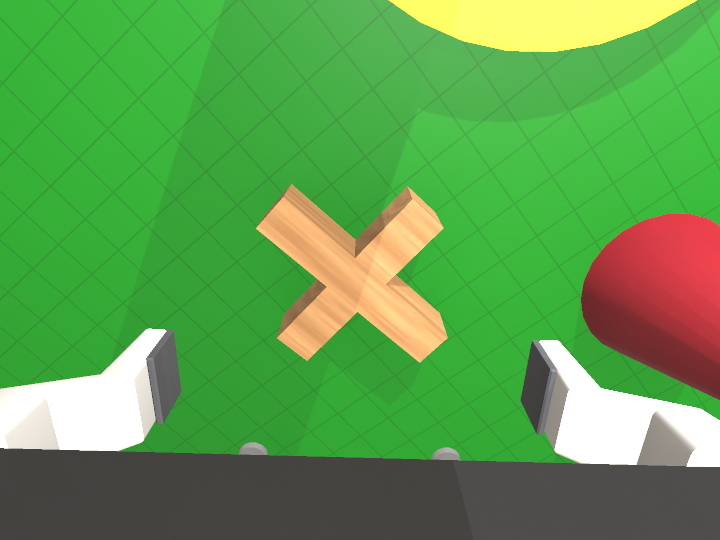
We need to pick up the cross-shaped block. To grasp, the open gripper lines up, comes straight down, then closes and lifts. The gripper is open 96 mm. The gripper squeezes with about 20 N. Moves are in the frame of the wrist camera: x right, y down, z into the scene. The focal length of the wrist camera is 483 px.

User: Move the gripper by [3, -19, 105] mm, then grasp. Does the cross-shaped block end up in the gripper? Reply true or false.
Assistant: true

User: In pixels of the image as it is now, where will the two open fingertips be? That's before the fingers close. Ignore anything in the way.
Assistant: [264, 282] and [458, 287]

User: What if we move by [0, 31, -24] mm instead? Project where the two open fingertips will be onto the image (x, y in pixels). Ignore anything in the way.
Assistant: [137, 520] and [562, 531]

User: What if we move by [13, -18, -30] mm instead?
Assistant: [186, 301] and [635, 314]
